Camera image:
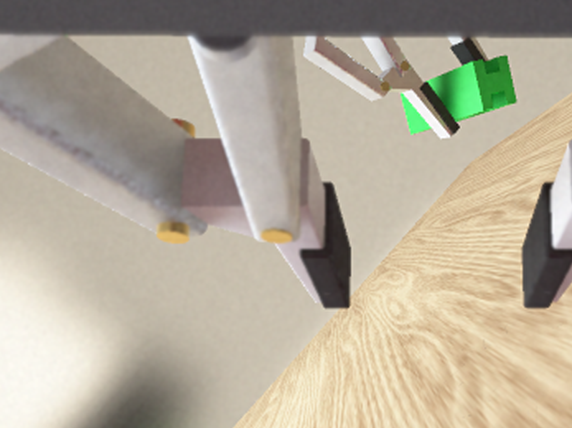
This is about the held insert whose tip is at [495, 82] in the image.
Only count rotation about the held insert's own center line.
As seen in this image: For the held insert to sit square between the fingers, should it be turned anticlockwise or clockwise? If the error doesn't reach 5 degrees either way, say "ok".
Anticlockwise

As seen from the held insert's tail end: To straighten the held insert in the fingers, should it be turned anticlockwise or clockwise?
Clockwise

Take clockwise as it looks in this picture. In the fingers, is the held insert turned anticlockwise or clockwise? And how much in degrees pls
Clockwise, 29 degrees

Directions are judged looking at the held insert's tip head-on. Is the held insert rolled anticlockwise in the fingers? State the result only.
No
